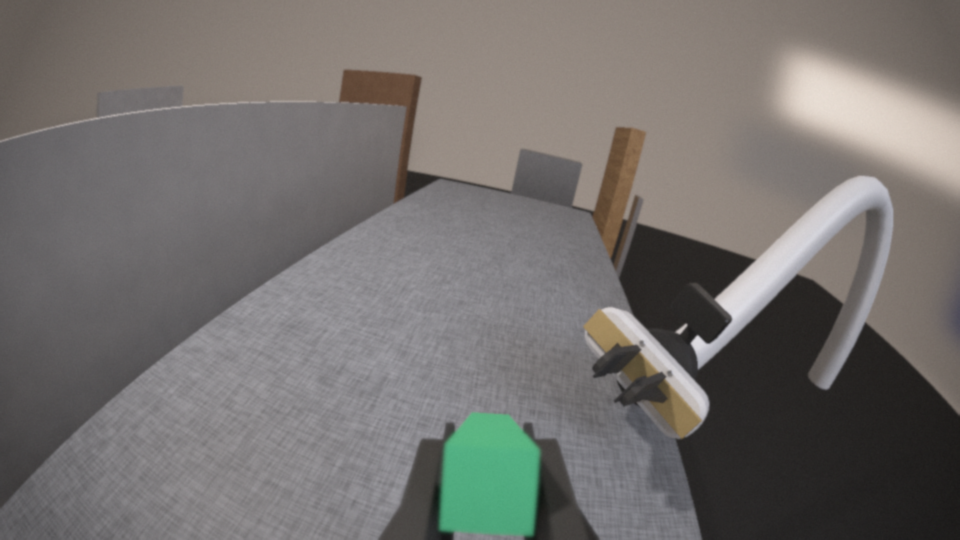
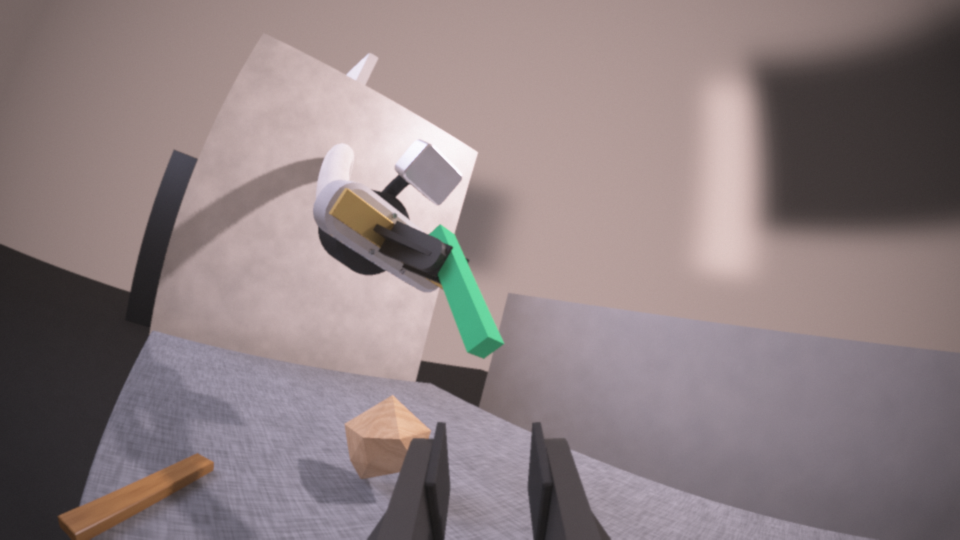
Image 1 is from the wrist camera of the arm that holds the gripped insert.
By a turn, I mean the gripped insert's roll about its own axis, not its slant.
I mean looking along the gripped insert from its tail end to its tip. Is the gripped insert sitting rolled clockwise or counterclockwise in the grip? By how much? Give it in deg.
Clockwise, 4°

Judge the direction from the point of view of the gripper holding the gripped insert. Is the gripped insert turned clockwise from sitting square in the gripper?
Yes
